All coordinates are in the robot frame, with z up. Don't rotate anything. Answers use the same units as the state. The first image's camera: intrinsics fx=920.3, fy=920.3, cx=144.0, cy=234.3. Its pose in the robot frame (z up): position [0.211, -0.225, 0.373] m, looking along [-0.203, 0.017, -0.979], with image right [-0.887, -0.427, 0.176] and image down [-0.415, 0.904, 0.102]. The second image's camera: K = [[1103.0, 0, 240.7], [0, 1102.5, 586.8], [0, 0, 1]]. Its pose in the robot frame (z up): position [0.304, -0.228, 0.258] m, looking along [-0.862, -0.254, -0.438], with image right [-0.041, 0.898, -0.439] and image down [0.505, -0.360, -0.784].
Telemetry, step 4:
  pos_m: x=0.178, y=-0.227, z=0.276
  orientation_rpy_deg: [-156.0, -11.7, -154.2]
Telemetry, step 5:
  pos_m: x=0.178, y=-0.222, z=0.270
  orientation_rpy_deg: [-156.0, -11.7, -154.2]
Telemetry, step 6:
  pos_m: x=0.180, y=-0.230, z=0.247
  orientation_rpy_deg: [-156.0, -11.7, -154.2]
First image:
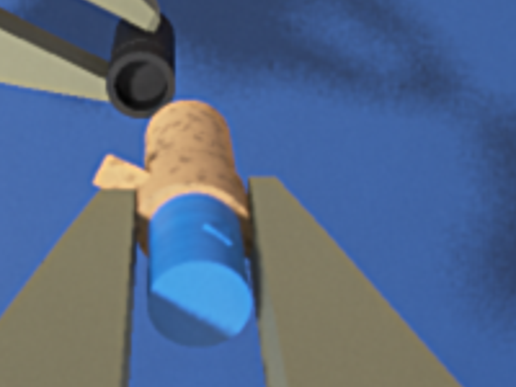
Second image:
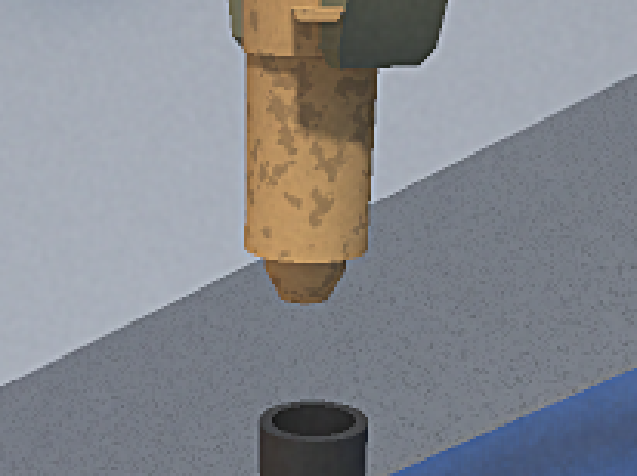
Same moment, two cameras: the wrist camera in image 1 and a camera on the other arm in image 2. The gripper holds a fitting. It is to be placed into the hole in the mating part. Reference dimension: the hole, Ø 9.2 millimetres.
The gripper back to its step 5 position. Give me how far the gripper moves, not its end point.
x=-0.002, y=0.008, z=0.023
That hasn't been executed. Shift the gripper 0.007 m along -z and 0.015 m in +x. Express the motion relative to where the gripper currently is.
x=0.015, y=0.000, z=-0.007
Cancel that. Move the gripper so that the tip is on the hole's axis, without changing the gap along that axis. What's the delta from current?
x=0.008, y=0.001, z=0.000
